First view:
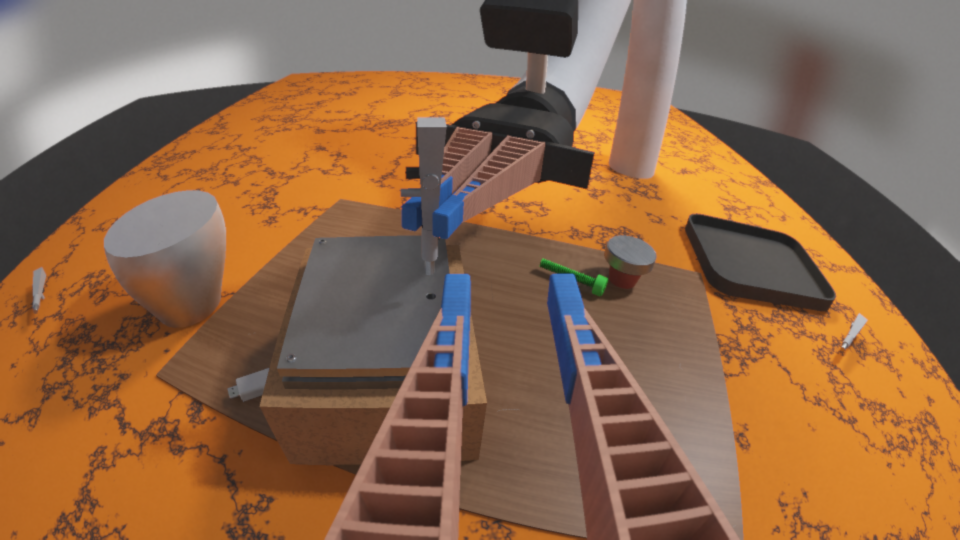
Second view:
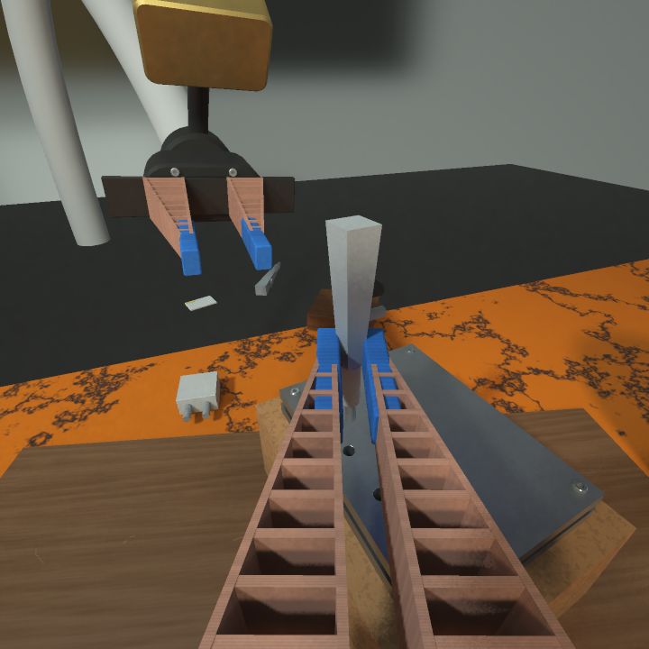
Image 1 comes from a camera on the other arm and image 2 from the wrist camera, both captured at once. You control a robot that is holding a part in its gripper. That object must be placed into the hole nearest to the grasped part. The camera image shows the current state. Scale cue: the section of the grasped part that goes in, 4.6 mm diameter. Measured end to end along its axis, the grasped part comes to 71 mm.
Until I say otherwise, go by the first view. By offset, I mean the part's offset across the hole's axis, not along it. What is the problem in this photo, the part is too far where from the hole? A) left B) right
A

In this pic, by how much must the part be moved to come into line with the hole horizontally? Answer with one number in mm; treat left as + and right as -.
-1 mm

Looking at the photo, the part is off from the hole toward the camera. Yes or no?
Yes

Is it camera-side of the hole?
Yes.
